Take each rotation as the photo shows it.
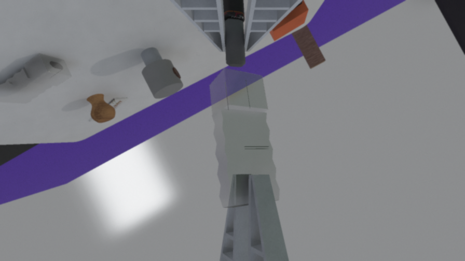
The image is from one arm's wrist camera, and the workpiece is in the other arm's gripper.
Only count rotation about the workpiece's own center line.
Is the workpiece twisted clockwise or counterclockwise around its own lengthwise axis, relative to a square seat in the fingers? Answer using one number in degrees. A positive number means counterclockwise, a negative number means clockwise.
0
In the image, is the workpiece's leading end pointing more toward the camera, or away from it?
away
